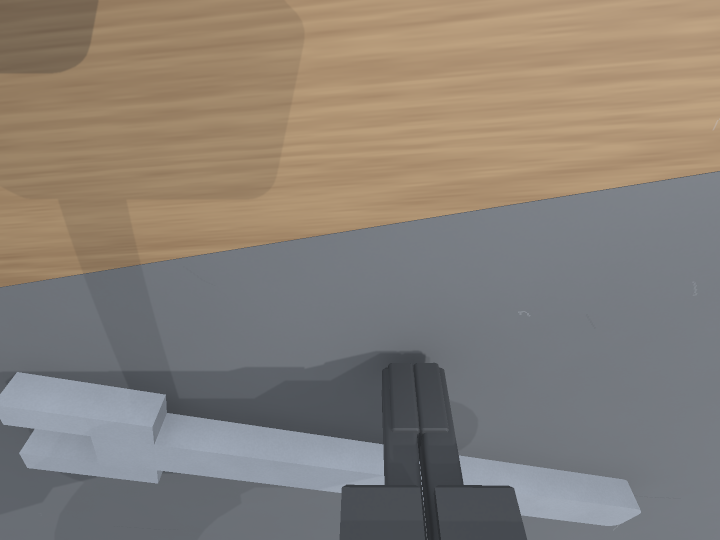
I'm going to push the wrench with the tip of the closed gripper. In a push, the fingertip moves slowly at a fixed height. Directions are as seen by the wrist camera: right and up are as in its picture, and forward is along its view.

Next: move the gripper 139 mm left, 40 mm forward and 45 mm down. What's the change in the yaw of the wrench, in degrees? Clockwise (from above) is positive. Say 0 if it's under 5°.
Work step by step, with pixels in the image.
The push goes from (411, 379) to (75, 458).
In the image, it goes mostly left.
The center of mass is at (331, 464).
The push's line passes above the center of mass.
Pushing left, above the center of mass, turns it counterclockwise.
Answer: -20
